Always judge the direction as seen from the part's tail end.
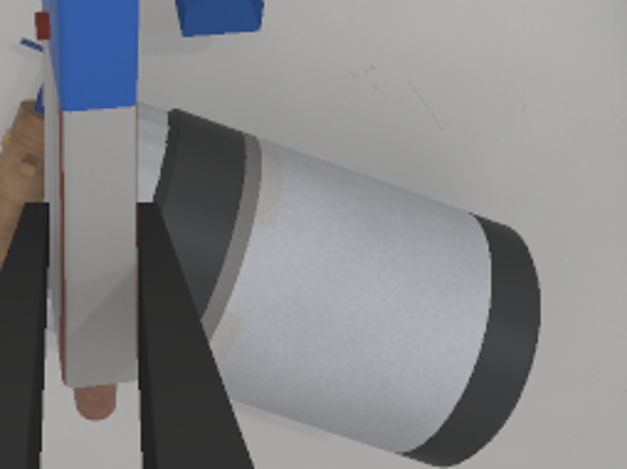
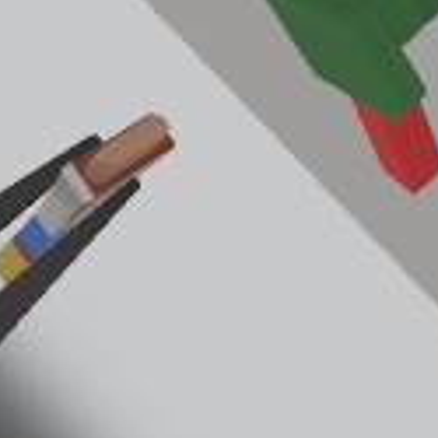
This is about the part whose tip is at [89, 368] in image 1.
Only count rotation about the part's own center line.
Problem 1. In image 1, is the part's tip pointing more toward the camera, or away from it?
Away
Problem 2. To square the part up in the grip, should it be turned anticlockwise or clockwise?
Clockwise
